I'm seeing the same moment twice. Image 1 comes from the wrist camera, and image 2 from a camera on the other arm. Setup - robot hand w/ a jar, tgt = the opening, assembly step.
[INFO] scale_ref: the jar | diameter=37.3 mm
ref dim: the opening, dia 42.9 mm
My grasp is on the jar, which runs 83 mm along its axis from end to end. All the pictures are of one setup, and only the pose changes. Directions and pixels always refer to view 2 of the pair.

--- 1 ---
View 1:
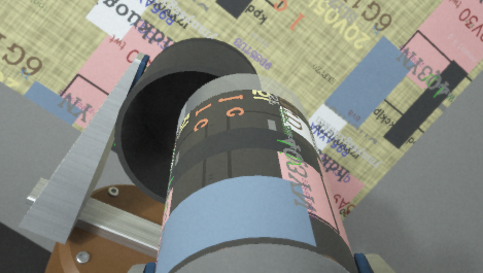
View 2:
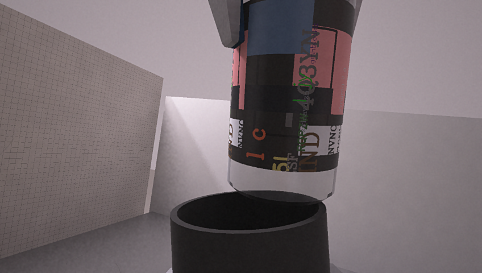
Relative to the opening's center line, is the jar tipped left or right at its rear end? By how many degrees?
right, 6.9°
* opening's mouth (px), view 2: [247, 205]

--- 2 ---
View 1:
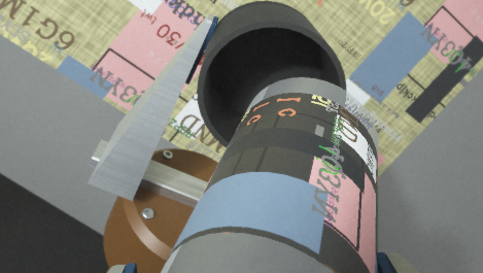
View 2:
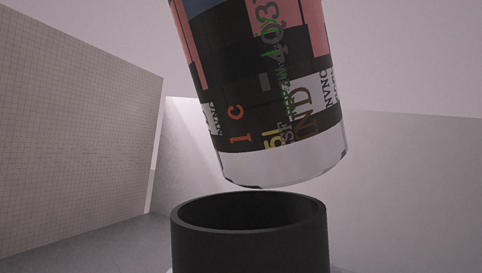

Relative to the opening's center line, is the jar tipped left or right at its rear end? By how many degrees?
left, 11.3°
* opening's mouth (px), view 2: [247, 205]

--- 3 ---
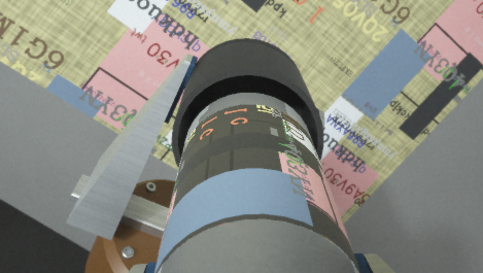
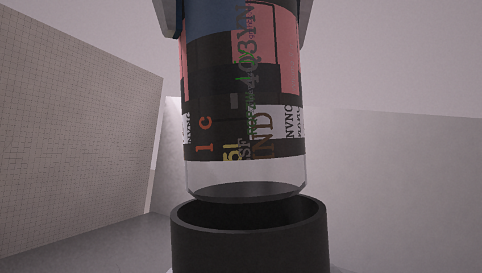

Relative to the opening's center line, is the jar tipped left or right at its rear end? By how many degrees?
0.0°
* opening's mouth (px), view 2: [247, 205]

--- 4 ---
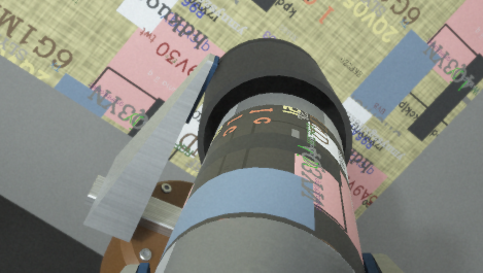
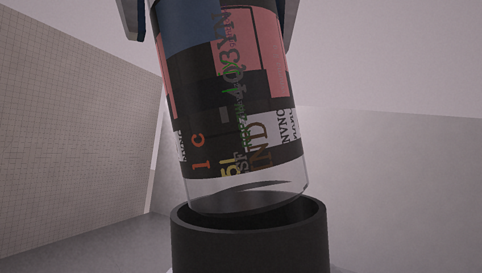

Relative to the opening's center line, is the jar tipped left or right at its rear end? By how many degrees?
left, 8.0°
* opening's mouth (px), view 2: [247, 205]

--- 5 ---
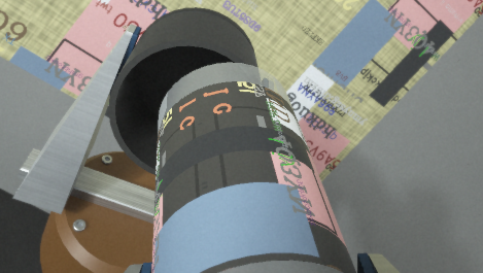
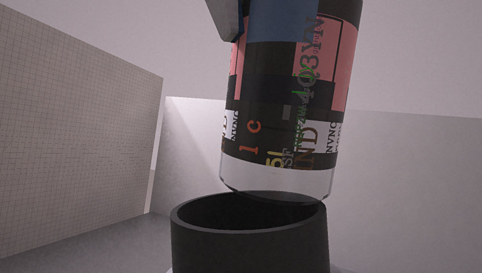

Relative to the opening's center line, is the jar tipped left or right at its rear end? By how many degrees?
right, 10.2°
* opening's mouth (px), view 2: [247, 205]
